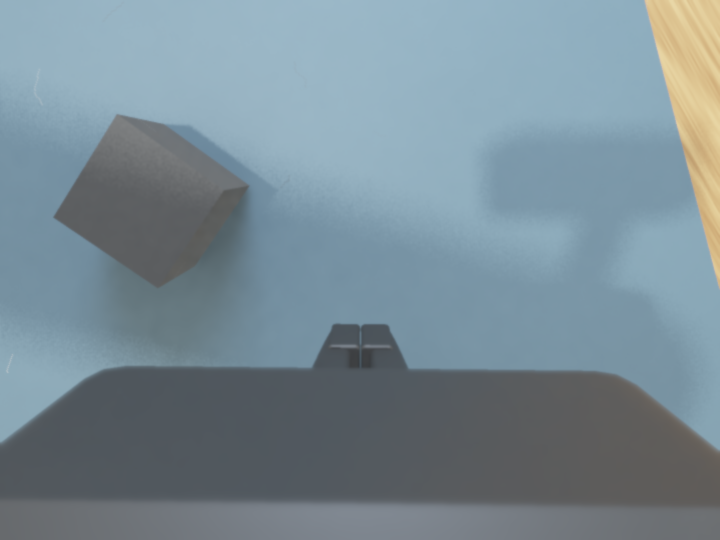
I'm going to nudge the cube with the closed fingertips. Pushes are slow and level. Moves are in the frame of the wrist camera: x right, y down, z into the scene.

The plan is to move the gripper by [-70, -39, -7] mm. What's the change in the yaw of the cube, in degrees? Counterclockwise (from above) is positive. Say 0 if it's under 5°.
-42

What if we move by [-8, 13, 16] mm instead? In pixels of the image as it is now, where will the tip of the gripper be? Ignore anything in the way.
[338, 378]

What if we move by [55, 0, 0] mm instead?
[533, 348]

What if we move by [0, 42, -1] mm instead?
[360, 482]

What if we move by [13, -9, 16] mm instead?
[396, 317]

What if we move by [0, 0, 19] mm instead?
[360, 340]

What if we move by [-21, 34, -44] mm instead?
[272, 520]

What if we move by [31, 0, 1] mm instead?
[456, 348]
